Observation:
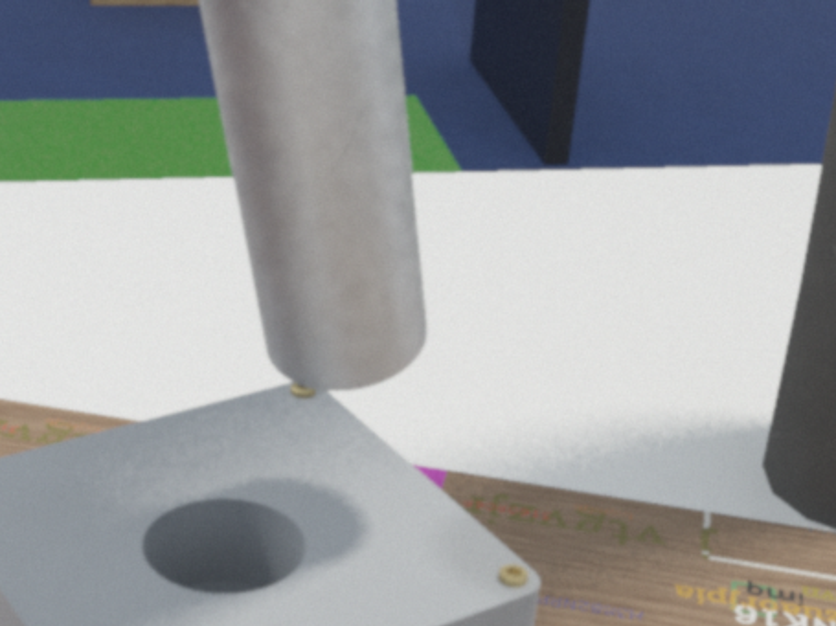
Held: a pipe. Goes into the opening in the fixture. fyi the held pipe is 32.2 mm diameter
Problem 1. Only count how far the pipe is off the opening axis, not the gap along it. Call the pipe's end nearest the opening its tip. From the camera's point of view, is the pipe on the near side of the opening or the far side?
The far side.
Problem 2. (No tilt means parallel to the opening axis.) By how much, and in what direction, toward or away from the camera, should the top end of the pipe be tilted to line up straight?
13° away from the camera
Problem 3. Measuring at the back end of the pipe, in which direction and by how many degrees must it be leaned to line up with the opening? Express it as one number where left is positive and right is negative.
-9°
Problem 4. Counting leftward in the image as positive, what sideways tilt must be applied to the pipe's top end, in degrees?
-9°
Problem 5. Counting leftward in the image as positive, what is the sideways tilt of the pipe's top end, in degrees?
9°
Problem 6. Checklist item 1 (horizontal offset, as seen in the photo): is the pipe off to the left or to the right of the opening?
Right
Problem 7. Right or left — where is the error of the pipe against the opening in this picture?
Right
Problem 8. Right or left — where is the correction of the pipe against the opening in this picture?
Left
